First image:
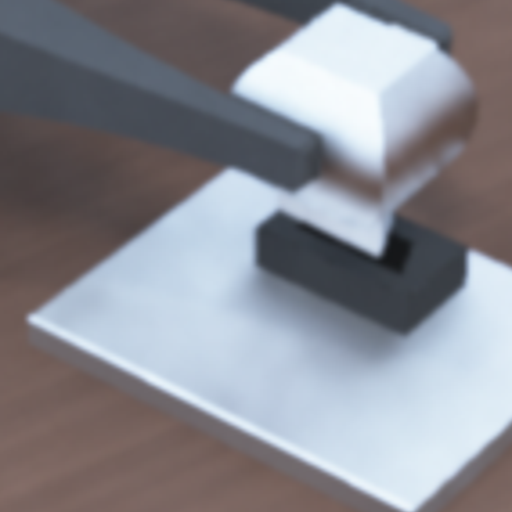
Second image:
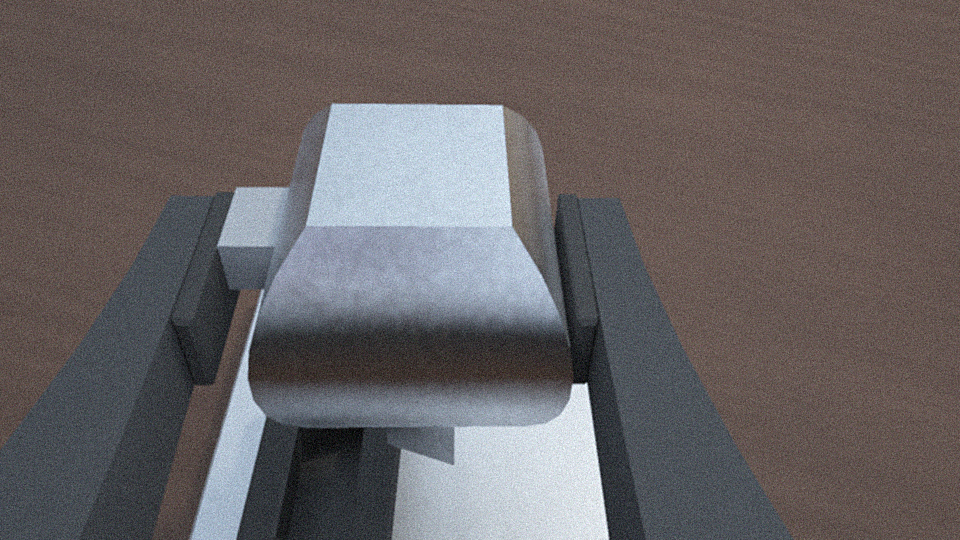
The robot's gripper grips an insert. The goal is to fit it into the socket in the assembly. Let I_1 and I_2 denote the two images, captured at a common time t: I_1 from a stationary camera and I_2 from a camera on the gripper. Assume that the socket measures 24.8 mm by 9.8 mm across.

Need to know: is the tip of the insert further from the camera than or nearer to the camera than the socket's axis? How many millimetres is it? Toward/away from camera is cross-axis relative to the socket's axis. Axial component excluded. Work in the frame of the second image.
Further, 2.2 mm
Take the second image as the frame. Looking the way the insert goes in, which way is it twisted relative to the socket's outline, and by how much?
Counterclockwise, 3°
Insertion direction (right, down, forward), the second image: [-0.04, 0.68, 0.73]
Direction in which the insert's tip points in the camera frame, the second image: [-0.03, 0.73, 0.69]
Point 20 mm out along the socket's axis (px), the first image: (363, 148)
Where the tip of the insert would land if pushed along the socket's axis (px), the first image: (338, 282)
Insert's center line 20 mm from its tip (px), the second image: (419, 288)
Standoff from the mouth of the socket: 13.9 mm
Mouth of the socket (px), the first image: (361, 235)
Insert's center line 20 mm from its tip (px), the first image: (348, 132)
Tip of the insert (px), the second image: (423, 395)
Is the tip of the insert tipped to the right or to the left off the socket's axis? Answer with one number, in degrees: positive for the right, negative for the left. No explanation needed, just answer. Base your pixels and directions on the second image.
0
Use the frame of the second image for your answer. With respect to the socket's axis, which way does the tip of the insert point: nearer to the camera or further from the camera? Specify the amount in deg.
Nearer, 3°
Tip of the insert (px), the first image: (340, 221)
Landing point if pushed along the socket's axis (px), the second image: (424, 449)
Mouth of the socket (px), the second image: (321, 477)
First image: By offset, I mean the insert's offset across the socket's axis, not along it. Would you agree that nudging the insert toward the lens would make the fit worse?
Yes
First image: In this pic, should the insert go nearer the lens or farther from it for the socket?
Farther
